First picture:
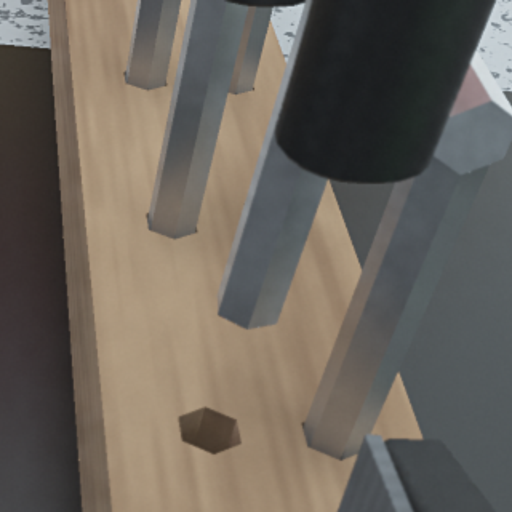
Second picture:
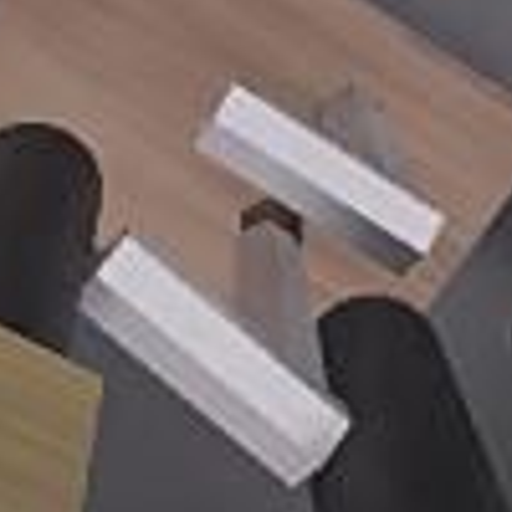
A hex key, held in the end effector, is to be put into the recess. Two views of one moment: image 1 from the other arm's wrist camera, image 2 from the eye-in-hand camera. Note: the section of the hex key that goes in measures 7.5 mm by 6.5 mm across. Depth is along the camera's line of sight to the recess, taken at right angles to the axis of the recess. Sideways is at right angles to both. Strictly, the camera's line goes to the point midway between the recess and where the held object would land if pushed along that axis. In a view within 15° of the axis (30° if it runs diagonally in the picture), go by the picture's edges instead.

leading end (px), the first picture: (245, 312)
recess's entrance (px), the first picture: (209, 430)
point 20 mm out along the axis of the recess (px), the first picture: (248, 295)
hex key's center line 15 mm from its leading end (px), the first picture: (284, 192)
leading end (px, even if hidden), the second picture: (265, 254)
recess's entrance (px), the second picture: (272, 229)
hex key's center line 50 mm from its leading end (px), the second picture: (281, 413)
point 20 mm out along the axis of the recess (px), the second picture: (279, 283)
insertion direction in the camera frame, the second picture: [0.06, -0.22, 0.97]
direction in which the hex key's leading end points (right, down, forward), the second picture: [0.07, -0.18, 0.98]
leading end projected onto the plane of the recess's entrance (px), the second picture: (260, 213)
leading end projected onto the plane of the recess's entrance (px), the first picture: (214, 418)

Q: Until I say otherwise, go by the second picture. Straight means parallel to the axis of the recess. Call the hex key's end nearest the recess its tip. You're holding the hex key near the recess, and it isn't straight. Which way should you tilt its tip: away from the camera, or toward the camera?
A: toward

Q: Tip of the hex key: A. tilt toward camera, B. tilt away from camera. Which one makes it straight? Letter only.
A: A

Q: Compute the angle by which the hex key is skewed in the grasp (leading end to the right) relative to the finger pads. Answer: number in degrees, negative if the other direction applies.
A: 2

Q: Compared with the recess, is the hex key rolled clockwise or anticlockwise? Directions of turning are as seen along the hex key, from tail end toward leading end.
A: clockwise

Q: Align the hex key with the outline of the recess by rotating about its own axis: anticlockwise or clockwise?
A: anticlockwise

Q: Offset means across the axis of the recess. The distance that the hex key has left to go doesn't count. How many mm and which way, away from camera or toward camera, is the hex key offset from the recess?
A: 2 mm toward the camera.

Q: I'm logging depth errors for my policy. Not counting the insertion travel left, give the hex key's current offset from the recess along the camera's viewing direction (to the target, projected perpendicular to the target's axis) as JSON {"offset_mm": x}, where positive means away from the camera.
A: {"offset_mm": -2}

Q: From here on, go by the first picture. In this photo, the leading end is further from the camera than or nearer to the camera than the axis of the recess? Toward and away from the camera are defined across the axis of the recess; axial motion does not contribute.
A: further

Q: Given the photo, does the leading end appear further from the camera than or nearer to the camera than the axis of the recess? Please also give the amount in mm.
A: further, 2 mm
